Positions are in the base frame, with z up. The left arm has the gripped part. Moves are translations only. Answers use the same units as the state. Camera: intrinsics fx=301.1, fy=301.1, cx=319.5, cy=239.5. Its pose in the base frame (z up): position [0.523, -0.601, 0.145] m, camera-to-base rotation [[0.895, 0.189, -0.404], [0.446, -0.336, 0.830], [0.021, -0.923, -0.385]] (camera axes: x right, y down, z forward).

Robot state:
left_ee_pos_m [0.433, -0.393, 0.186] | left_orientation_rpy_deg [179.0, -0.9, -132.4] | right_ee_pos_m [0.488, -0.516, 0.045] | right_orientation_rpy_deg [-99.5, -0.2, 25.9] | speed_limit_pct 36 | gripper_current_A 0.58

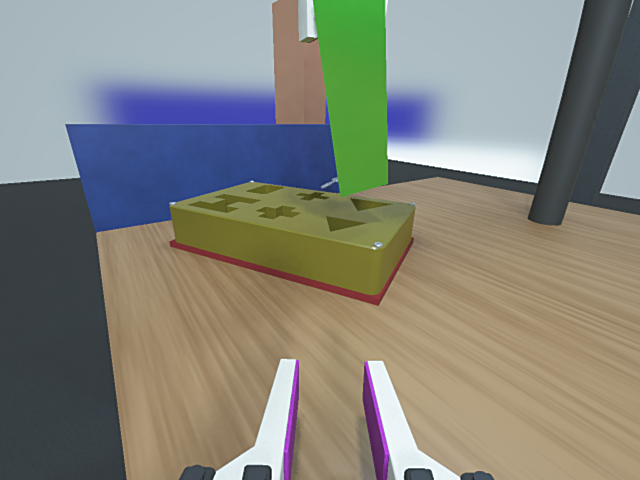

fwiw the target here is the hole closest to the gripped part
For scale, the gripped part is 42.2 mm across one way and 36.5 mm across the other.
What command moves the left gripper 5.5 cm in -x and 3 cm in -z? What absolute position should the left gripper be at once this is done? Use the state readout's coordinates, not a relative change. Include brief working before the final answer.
Now at [0.433, -0.393, 0.186]
Move by [-0.055, 0.000, -0.030]
x: 0.433 - 0.055 = 0.378
y: -0.393 + 0.000 = -0.393
z: 0.186 - 0.030 = 0.156
So: [0.378, -0.393, 0.156]
